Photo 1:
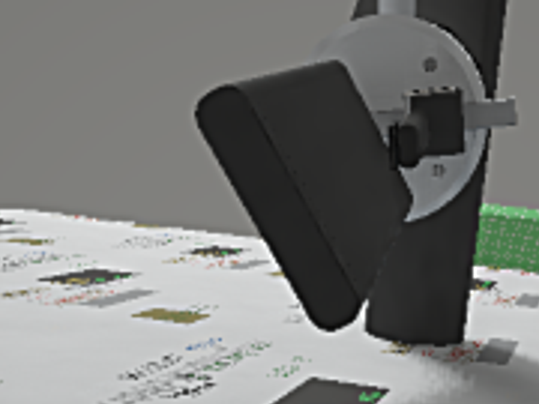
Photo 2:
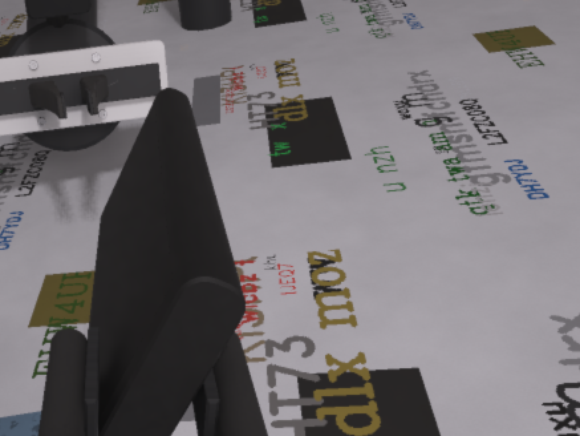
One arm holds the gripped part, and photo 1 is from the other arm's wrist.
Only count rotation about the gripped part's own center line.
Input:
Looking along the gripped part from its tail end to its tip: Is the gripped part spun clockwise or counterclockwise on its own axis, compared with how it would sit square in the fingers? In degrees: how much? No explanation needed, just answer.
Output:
23° clockwise
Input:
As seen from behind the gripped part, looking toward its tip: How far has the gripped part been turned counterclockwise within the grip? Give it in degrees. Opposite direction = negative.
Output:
-23
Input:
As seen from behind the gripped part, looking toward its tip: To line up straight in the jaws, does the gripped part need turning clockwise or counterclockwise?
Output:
counterclockwise
